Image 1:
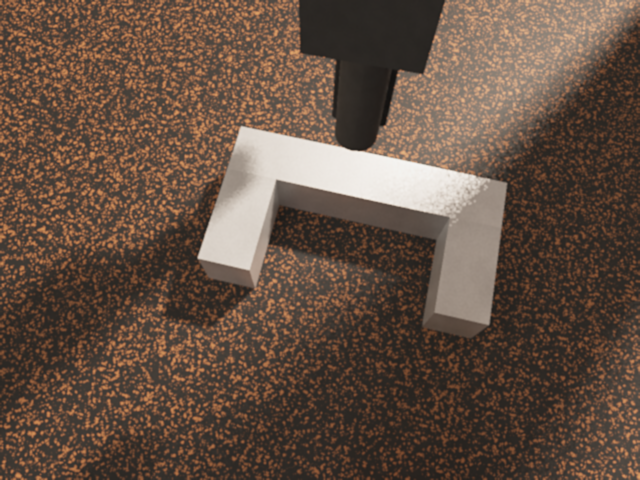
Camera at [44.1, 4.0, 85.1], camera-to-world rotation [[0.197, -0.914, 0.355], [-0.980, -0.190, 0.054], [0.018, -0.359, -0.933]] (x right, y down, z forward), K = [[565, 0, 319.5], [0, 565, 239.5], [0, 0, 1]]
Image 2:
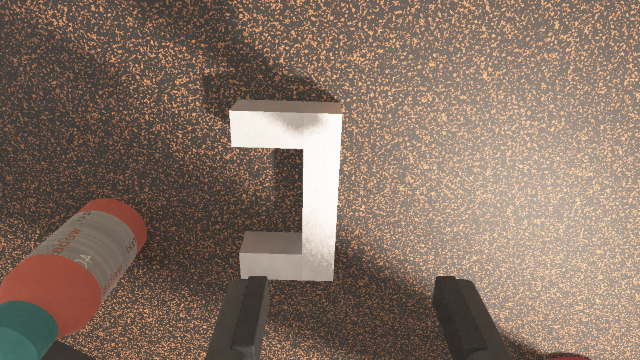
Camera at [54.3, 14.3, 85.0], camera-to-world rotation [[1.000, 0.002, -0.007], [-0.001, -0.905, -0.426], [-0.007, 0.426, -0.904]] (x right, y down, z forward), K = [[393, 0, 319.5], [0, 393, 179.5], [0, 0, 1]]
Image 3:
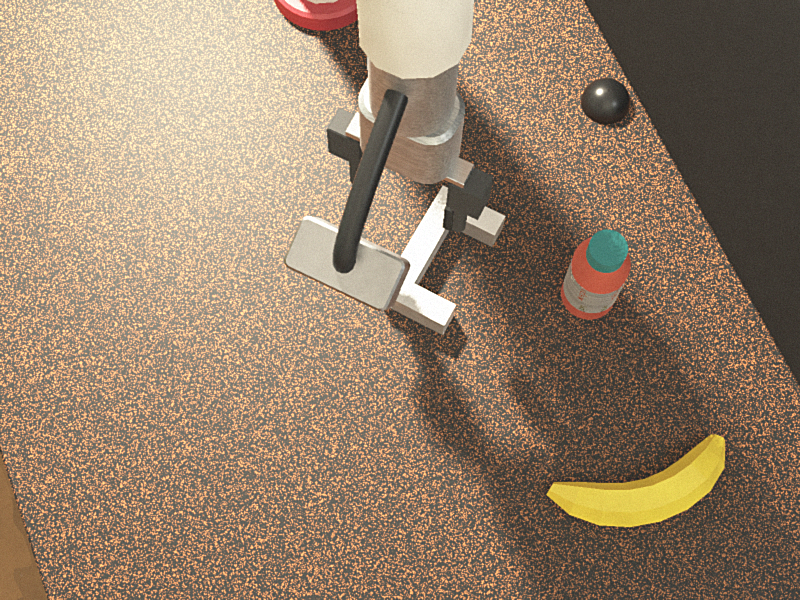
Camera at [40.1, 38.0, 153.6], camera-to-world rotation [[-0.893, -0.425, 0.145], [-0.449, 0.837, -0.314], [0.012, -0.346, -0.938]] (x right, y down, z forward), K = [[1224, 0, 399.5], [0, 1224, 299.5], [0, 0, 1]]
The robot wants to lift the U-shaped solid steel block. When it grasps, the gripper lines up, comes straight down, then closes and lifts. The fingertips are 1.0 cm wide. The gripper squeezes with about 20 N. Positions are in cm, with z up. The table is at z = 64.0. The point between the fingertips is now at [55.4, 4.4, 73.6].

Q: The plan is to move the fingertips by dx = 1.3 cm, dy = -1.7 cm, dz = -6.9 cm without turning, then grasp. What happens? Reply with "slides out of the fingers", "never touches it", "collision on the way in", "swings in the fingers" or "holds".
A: never touches it

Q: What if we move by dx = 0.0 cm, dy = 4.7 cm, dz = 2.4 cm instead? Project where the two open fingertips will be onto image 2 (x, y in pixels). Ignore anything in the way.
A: [247, 212] and [478, 211]

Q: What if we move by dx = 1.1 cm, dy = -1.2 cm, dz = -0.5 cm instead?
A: [299, 303] and [453, 303]

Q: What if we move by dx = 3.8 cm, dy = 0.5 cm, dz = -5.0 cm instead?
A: [359, 210] and [487, 209]

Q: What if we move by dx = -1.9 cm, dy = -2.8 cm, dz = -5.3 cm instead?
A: [248, 262] and [364, 262]

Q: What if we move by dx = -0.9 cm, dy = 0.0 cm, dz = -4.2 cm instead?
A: [259, 228] and [390, 228]

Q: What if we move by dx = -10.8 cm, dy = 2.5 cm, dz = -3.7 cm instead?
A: [24, 184] and [165, 184]

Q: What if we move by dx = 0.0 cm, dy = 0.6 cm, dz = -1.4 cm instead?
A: [272, 254] and [426, 254]
